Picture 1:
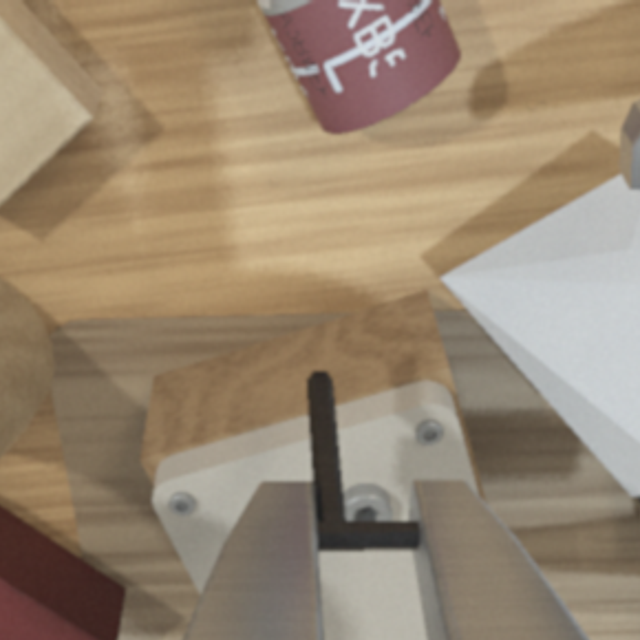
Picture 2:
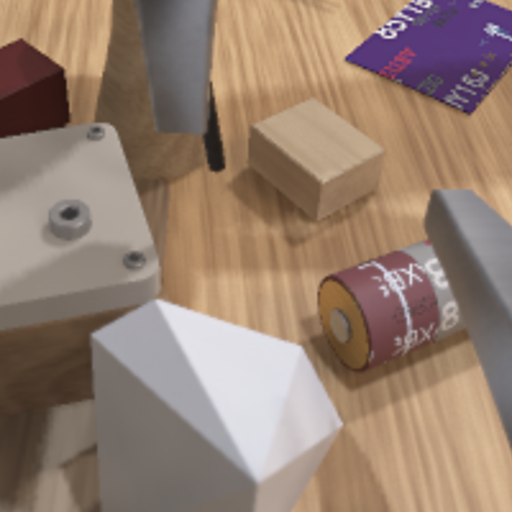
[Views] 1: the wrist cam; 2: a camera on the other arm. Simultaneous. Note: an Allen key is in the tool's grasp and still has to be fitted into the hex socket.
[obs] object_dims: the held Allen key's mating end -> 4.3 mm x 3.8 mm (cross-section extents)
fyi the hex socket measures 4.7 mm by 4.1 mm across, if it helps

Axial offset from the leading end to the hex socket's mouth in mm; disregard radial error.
7 mm
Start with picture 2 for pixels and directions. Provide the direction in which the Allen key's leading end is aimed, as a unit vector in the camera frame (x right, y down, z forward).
[0.20, 0.71, 0.68]
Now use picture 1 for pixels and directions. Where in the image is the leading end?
(319, 379)
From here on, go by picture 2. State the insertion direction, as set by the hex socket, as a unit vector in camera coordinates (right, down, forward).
[0.04, 0.71, 0.70]
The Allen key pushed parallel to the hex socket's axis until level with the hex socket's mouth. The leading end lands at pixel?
(216, 191)
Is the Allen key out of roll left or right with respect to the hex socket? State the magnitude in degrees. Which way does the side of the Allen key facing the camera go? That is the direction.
Unclear from this view: somewhere between 43 deg left and 14 deg left. I'd look again from closer, or from another side.
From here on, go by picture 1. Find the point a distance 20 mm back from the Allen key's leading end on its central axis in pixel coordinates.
(326, 466)
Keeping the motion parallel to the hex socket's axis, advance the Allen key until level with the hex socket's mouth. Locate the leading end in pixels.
(317, 356)
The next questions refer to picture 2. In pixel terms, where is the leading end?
(217, 167)
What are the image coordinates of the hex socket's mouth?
(69, 212)
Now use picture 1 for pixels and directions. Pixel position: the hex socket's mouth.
(366, 517)
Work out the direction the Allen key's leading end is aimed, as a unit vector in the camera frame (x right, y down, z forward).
[-0.04, -0.73, 0.68]
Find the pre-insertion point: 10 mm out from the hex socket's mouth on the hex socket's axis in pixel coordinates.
(370, 552)
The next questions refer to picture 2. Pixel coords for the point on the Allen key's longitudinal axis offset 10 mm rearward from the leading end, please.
(211, 133)
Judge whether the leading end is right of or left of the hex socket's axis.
Right
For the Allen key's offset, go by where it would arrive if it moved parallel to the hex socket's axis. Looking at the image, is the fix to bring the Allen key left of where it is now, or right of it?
The fix is to bring it left.
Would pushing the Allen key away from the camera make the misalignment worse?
Yes
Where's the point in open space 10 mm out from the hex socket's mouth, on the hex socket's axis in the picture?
(64, 179)
